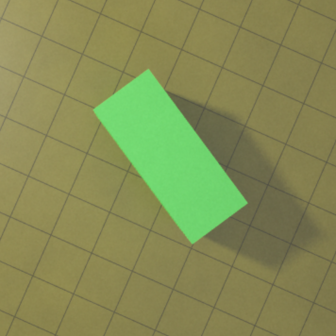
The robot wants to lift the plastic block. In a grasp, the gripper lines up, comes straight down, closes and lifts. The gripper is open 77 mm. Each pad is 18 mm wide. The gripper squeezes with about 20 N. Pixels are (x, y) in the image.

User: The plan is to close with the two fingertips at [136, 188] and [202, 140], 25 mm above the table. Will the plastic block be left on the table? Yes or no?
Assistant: No
